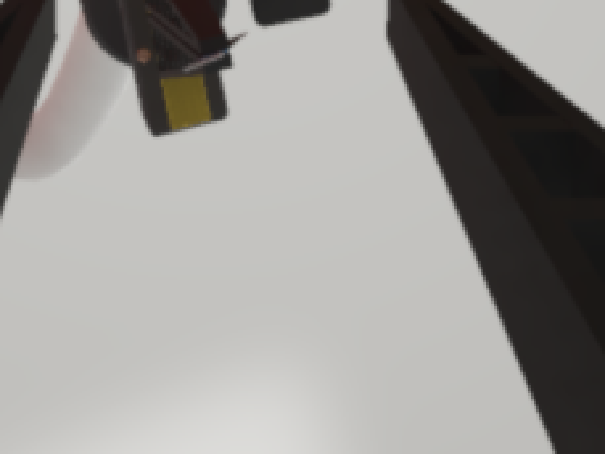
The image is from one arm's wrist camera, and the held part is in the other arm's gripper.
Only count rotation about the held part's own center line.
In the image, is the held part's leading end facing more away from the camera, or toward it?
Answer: toward
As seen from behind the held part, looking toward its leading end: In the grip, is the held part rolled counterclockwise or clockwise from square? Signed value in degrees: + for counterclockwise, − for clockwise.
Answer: -12
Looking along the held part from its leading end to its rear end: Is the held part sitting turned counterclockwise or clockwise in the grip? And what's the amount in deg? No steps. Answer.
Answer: counterclockwise, 12°
